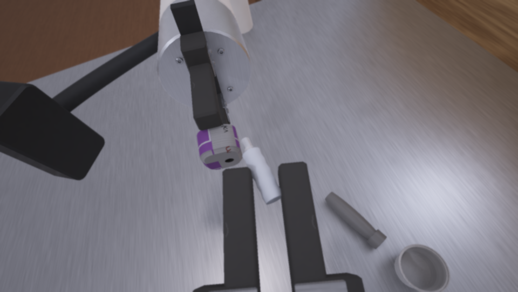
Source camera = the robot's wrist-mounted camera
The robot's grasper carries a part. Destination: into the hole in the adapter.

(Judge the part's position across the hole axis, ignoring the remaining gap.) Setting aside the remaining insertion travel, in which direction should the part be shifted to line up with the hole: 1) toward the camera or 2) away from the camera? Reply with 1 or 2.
2
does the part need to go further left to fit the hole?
yes
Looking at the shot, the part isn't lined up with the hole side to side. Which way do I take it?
Left
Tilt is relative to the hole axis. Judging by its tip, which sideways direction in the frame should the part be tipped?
Right
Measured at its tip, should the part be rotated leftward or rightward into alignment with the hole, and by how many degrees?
Rightward, 11°
